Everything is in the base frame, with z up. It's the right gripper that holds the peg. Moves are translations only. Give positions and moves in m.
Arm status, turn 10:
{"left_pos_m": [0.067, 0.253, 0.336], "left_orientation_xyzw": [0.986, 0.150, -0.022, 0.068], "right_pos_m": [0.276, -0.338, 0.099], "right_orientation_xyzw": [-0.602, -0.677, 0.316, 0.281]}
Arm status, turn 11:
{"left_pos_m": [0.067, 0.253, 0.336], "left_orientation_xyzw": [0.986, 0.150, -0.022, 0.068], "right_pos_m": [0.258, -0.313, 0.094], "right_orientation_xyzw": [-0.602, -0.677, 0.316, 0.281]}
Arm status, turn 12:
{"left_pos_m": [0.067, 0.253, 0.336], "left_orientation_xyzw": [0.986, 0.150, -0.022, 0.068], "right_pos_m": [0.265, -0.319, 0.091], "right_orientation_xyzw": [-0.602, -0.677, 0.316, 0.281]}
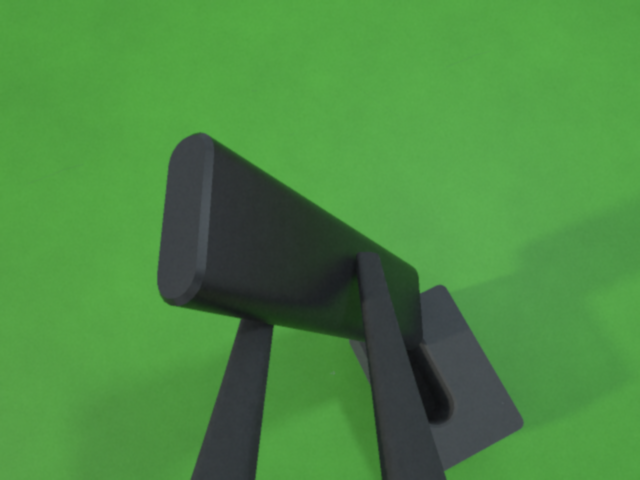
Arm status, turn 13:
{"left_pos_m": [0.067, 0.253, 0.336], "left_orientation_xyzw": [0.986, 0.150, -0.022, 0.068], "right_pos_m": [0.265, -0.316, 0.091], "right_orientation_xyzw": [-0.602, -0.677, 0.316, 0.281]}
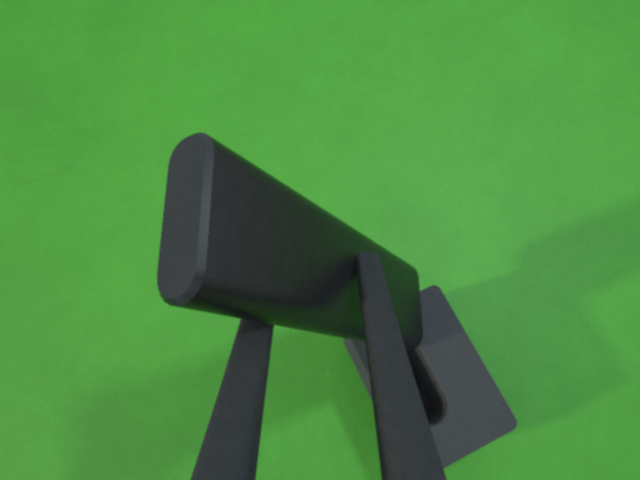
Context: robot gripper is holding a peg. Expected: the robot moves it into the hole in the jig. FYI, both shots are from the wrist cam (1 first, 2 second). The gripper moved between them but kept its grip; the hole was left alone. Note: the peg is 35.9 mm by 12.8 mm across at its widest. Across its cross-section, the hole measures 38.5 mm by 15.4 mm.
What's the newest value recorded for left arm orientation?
[0.986, 0.150, -0.022, 0.068]
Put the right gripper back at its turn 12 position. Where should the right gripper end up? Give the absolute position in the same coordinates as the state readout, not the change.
[0.265, -0.319, 0.091]
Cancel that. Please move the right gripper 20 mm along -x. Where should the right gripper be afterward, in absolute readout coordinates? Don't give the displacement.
[0.245, -0.316, 0.091]
